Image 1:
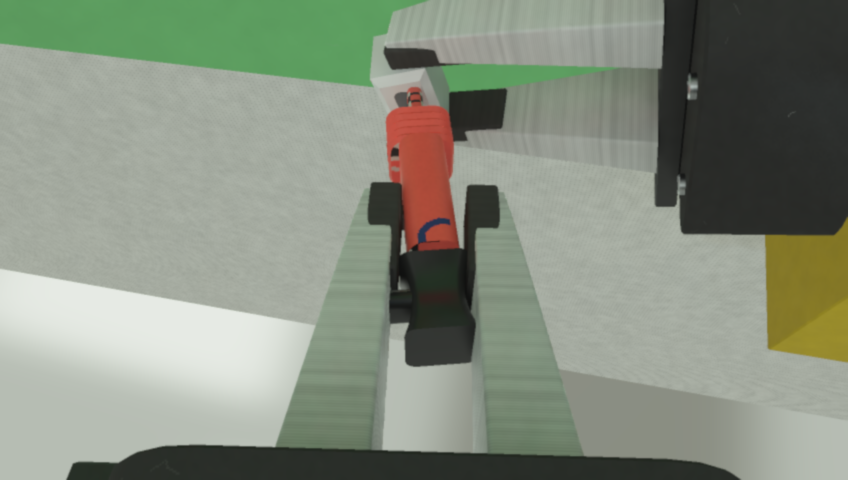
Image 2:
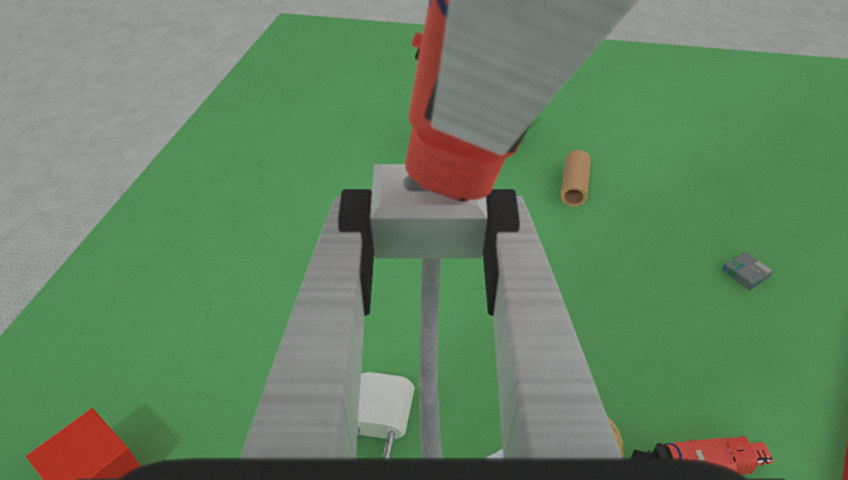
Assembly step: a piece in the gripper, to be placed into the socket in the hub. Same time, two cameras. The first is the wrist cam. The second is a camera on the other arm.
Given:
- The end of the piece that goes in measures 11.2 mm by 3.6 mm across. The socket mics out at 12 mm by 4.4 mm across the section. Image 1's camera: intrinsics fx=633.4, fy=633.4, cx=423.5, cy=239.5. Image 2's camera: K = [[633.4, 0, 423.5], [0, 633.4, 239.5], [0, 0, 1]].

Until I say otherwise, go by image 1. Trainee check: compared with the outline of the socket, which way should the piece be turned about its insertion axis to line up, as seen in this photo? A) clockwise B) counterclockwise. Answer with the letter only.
B
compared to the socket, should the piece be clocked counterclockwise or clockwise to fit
counterclockwise
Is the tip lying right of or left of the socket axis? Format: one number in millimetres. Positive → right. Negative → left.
1.5
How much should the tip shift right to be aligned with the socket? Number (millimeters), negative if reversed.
-1.5
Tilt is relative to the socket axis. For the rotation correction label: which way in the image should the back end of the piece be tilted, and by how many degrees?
Left, 5.9°
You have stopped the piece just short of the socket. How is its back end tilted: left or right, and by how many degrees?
Right, 5.9°
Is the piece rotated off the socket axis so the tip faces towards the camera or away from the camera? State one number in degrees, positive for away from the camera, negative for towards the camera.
10.3
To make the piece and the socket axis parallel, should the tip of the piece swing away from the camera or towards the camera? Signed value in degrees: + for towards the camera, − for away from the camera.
10.3
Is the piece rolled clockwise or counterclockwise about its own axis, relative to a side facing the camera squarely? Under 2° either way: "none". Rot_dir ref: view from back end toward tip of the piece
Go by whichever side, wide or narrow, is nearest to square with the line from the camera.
Clockwise
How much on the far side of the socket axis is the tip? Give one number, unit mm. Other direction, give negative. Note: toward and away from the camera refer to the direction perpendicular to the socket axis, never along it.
-2.8
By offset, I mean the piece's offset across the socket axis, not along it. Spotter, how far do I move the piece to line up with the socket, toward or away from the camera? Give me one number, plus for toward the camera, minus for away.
-2.8 mm
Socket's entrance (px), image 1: (408, 108)
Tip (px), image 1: (414, 104)
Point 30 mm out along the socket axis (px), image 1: (402, 209)
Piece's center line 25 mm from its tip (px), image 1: (422, 176)
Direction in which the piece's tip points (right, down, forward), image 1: [-0.08, -0.78, 0.62]
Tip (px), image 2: (444, 188)
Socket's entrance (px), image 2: (433, 182)
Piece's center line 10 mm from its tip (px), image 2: (453, 160)
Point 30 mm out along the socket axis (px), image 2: (435, 61)
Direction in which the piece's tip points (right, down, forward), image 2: [-0.13, 0.44, 0.89]
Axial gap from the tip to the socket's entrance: 1.1 mm
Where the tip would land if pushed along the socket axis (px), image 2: (444, 192)
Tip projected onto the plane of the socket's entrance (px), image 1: (414, 100)
